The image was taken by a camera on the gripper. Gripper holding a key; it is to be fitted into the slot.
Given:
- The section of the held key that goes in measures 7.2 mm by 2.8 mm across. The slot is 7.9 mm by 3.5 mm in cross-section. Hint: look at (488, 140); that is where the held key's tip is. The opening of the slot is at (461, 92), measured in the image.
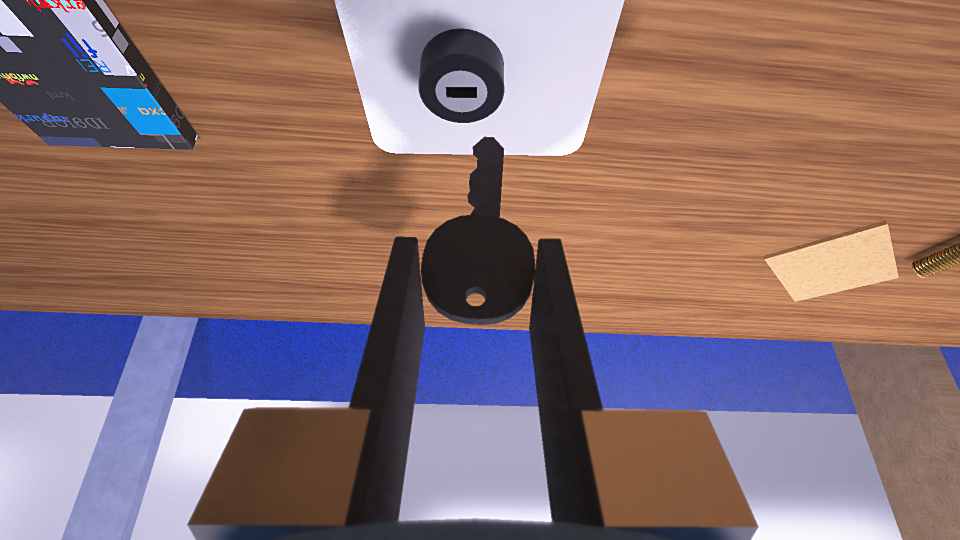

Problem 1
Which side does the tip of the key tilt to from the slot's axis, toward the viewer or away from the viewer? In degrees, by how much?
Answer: 4° toward
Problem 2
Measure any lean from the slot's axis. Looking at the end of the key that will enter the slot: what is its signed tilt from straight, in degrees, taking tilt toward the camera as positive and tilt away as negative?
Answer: 4°
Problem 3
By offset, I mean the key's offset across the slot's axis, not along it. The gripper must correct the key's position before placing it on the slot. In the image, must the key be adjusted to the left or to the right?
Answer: To the left
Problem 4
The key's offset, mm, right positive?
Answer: 6.8 mm
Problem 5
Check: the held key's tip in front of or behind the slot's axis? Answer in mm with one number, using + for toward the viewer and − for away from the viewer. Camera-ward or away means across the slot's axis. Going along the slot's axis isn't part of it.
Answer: 3.9
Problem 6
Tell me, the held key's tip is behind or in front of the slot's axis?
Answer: In front
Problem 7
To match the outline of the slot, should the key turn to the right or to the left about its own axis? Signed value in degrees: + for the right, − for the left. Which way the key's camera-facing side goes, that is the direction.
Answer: 0
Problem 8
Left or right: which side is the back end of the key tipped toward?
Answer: Left
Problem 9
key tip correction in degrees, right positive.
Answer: -4
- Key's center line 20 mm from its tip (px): (482, 216)
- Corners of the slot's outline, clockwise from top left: (445, 86), (477, 87), (476, 97), (446, 97)
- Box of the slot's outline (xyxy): [445, 86, 477, 97]
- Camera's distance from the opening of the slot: 12.7 cm
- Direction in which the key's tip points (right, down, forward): [0.07, -0.92, 0.40]
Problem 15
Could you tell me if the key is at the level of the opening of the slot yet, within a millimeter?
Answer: No
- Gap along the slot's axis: 19.8 mm
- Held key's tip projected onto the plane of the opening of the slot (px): (488, 80)
